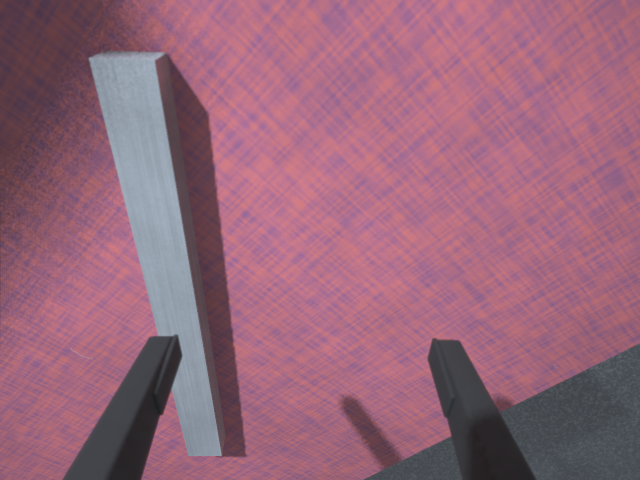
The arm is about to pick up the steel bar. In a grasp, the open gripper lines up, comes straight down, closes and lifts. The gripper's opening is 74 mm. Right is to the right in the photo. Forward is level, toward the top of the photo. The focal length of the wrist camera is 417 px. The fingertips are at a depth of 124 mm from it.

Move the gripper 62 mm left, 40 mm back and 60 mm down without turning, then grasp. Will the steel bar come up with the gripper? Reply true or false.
true

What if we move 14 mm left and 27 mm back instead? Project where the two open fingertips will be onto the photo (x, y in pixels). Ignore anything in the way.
(152, 401) and (375, 403)

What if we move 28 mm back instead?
(196, 403) and (417, 405)
